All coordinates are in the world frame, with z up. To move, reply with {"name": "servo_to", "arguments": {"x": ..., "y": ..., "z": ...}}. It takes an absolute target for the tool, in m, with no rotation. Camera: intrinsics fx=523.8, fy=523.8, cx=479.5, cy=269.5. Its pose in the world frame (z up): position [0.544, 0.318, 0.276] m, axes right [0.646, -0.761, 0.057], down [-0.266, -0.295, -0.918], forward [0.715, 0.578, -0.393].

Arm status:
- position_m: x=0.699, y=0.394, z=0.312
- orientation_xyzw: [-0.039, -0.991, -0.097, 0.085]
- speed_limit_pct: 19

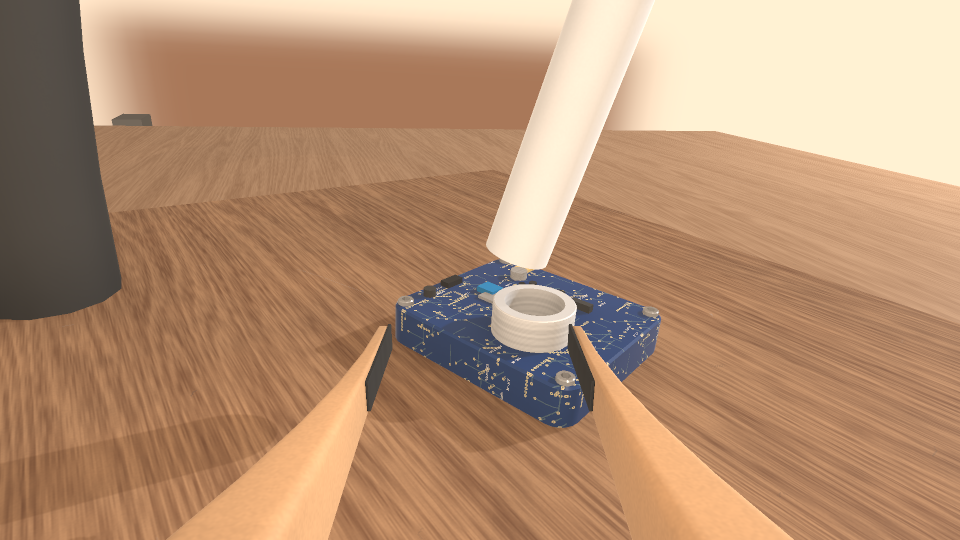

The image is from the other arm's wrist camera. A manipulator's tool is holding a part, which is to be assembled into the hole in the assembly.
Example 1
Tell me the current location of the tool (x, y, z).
x=0.699, y=0.394, z=0.312
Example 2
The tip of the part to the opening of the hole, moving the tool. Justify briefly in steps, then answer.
Now at x=0.699, y=0.394, z=0.312
Move by x=0.014, y=-0.001, z=-0.023
x: 0.699 + 0.014 = 0.713
y: 0.394 - 0.001 = 0.393
z: 0.312 - 0.023 = 0.289
Final answer: {"name": "servo_to", "arguments": {"x": 0.713, "y": 0.393, "z": 0.289}}
